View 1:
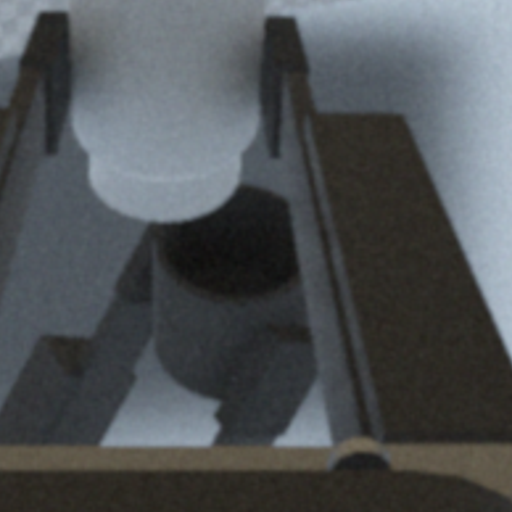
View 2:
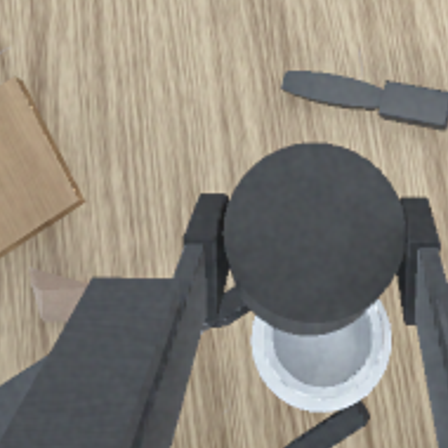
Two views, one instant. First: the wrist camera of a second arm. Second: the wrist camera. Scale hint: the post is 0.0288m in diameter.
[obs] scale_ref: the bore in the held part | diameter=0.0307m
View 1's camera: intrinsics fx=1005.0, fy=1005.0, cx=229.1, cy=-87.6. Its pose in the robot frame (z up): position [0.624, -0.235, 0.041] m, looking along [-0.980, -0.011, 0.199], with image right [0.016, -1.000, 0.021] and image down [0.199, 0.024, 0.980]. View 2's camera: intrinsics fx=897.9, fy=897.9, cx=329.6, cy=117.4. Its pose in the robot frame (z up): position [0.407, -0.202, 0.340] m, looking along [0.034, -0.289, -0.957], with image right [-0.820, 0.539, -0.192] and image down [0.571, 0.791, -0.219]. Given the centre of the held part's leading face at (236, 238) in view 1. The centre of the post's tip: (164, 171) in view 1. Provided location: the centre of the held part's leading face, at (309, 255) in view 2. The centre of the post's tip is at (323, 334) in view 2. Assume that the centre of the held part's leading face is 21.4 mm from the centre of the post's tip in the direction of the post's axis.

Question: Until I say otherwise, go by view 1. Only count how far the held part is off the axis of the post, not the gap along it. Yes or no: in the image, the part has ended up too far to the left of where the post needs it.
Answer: No

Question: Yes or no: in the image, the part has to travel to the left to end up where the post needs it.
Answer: Yes

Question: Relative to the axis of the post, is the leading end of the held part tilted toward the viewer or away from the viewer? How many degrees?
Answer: 2° toward

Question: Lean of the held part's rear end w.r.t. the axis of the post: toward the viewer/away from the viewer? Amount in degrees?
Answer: 2° away

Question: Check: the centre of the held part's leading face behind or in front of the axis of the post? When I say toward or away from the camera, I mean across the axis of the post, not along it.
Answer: behind

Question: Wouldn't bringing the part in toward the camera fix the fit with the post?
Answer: Yes
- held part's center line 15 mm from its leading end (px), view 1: (232, 291)
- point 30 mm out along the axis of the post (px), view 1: (162, 287)
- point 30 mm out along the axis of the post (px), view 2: (327, 324)
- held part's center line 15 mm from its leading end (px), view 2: (312, 242)
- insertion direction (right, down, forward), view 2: [-0.03, 0.30, 0.95]
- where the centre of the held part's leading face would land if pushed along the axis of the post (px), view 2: (308, 268)
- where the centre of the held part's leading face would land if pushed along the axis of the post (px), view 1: (240, 155)

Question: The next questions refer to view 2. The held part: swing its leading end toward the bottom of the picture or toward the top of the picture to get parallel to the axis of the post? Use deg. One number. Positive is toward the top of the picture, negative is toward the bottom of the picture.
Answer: 1

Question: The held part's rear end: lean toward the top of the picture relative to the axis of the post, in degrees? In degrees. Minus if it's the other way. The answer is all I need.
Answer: 1
